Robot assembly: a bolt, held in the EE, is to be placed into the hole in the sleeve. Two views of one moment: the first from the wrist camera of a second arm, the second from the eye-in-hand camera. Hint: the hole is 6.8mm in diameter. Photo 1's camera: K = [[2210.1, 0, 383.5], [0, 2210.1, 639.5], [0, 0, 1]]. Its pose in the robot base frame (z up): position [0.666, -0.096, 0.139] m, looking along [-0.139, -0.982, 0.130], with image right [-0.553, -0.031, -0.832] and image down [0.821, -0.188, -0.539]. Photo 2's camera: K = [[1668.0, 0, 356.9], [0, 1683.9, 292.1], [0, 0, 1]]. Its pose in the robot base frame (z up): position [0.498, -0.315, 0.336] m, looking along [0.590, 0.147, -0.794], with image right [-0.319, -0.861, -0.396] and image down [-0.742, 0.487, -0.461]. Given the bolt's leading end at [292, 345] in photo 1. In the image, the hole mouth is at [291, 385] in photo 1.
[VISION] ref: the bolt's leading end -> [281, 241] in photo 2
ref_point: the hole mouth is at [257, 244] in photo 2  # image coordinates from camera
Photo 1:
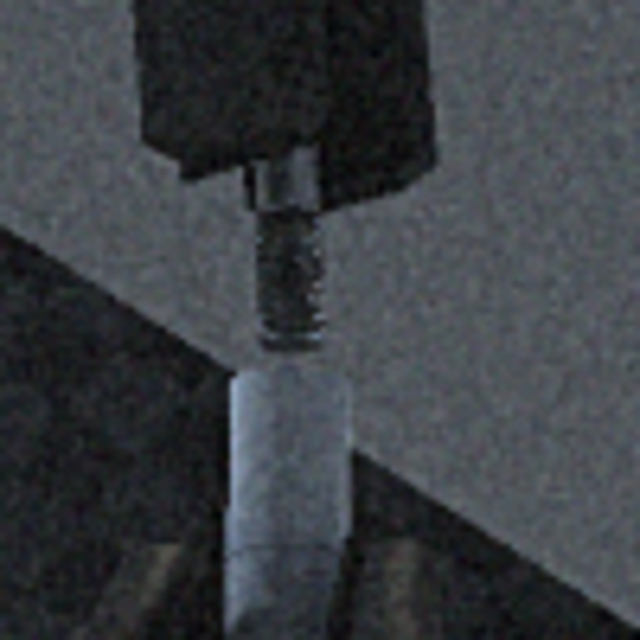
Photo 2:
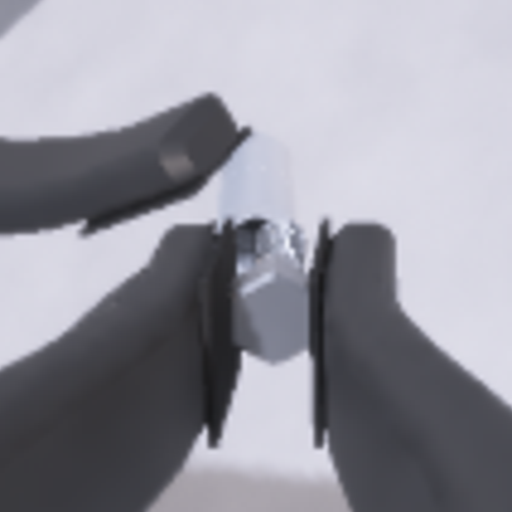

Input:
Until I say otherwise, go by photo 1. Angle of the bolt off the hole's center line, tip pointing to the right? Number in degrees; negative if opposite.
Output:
2
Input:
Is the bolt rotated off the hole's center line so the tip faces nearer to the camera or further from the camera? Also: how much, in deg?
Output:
further, 2 deg
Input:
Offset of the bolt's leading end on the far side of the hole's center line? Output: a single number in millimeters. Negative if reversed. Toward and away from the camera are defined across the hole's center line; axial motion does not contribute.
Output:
3.5
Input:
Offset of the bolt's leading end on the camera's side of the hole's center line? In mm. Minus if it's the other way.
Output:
-3.5
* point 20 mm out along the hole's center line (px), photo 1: [293, 166]
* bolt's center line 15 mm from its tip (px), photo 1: [287, 182]
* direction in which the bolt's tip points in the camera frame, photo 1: [0.03, 0.99, -0.17]
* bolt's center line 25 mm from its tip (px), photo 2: [274, 318]
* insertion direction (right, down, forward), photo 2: [-0.06, -0.36, 0.93]
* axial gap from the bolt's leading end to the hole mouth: 4.8 mm
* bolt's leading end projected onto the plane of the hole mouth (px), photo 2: [280, 228]
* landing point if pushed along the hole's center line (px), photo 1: [291, 397]
